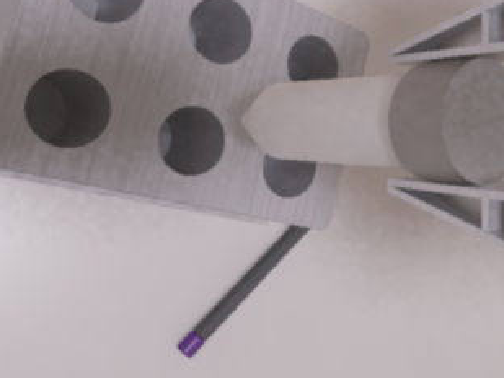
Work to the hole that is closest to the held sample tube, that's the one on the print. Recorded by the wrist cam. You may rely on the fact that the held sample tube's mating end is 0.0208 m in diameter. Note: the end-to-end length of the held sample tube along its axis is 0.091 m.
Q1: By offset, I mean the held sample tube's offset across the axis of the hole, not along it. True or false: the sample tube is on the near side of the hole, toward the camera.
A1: False
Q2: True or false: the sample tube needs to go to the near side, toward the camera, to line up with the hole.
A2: True
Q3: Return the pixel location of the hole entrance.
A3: [192, 140]
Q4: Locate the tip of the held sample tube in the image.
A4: [249, 120]
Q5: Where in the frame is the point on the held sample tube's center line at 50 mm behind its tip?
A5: [355, 121]
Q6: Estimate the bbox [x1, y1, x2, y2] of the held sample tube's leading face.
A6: [241, 112, 257, 129]
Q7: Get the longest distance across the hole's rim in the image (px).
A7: 71 px
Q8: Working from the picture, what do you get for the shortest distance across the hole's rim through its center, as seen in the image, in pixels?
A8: 67 px
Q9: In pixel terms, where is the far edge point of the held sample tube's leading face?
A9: [257, 121]
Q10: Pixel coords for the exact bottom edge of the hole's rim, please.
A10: [191, 176]
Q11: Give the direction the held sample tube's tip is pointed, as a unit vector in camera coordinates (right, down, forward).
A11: [-0.69, 0.00, 0.73]
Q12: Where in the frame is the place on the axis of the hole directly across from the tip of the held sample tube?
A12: [219, 142]
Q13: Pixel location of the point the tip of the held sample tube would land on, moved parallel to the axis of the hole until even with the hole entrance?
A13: [222, 120]
